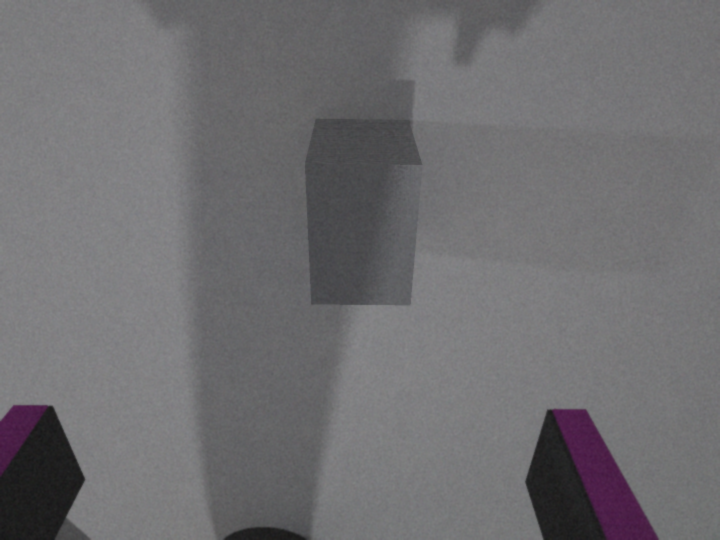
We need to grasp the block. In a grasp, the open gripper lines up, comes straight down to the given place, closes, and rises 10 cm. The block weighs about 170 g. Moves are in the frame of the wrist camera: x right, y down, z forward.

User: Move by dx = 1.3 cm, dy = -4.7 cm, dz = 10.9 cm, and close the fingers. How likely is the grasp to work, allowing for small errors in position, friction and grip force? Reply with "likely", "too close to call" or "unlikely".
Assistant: too close to call
